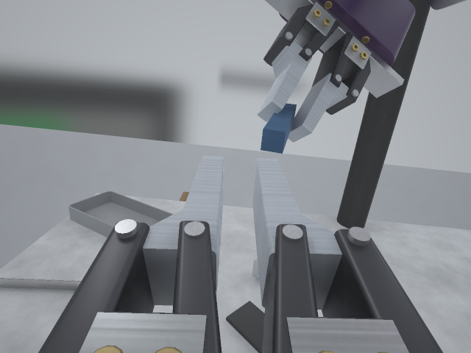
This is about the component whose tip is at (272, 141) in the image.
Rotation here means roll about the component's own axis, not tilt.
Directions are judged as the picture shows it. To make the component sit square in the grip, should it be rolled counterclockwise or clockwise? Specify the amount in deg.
Clockwise, 32 deg
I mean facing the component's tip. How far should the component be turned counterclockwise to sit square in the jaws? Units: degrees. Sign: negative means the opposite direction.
-32
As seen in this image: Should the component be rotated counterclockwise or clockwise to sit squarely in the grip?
Clockwise
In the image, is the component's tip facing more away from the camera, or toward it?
Toward
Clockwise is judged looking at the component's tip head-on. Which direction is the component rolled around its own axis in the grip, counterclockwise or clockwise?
Counterclockwise
